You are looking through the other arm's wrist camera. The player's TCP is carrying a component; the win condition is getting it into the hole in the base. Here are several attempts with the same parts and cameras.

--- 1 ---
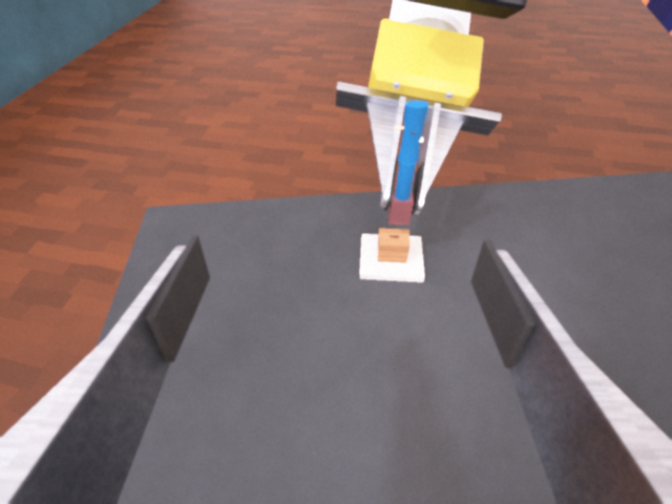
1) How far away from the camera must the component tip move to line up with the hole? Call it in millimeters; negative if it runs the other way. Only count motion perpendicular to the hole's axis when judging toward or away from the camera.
-1.9
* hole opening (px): [394, 236]
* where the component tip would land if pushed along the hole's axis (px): [396, 234]
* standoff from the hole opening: 11.4 mm

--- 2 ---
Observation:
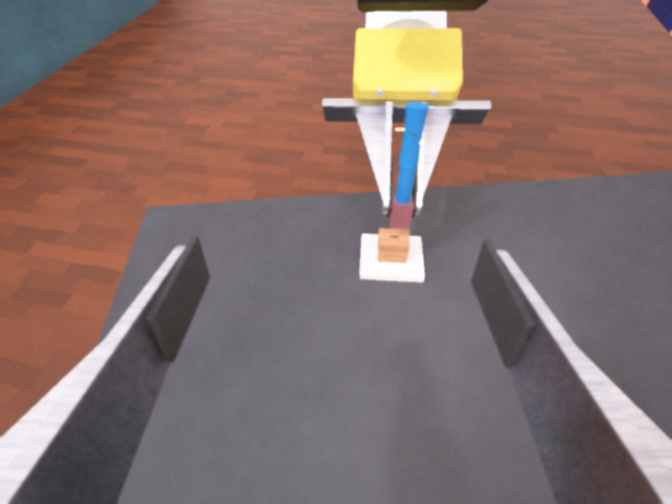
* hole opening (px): [394, 236]
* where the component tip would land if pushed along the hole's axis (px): [397, 236]
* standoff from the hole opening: 8.3 mm
